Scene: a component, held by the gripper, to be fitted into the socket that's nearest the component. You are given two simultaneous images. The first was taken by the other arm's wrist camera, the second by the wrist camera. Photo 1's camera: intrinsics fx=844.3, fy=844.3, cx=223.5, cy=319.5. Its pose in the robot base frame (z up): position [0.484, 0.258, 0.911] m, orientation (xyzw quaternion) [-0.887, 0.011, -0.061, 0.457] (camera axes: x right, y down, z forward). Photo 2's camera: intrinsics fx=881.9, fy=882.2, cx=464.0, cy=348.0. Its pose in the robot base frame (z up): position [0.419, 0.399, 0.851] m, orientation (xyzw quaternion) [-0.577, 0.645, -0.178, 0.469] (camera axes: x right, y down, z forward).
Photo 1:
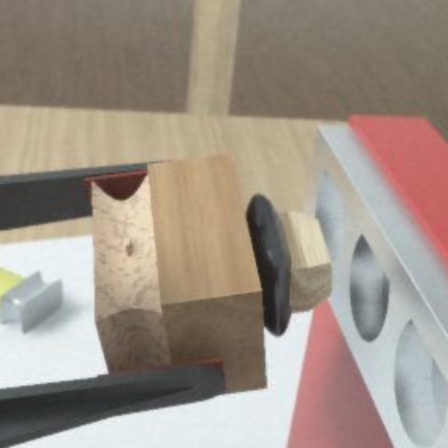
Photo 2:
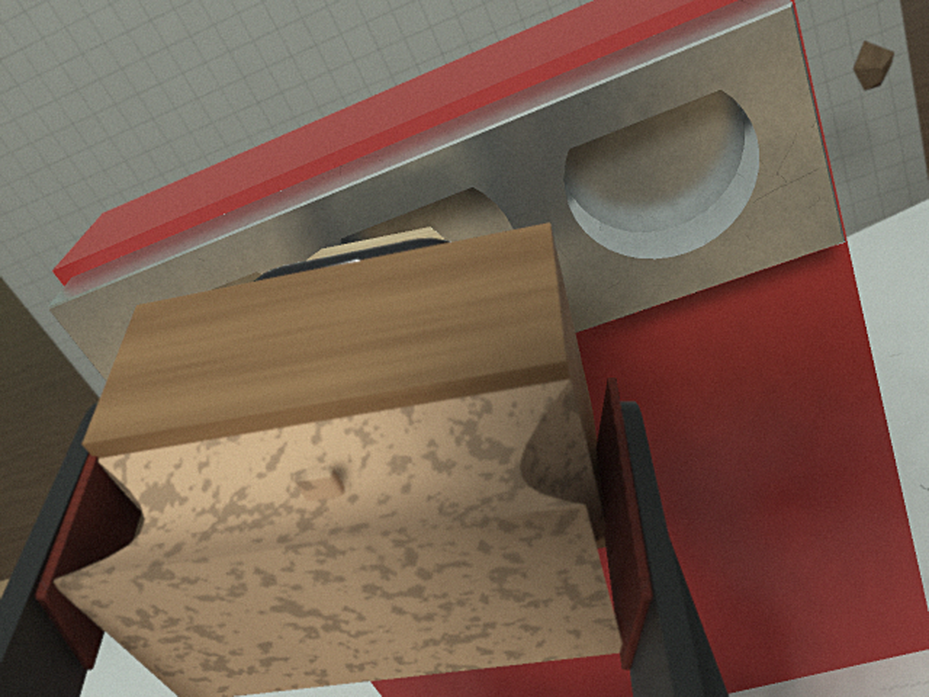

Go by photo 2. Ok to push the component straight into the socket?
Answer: Not yet. Swing the component's tail end 4 deg to the left and 11 deg toward the viewer, pivoting on its leading end. Roll it 10 deg anticlockwise, as seen from its tail end. Shift the component 6.5 mm to the right and 4.3 mm away from the viewer. Then push it straight in.
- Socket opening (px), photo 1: (368, 285)
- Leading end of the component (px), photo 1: (324, 257)
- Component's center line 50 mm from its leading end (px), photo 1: (139, 282)
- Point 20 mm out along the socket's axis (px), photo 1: (297, 286)
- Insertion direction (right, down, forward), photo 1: [0.98, -0.01, 0.18]
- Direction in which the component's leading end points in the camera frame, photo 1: [0.99, -0.14, 0.03]
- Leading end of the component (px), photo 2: (387, 267)
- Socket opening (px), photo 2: (429, 260)
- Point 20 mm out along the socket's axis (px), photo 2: (420, 321)
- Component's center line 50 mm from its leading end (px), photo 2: (360, 543)
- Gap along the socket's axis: 13.1 mm
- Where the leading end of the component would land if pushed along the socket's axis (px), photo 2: (395, 230)
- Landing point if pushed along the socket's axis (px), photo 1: (370, 257)
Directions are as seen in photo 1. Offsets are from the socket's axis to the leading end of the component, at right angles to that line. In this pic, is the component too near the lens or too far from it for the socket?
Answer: Too near
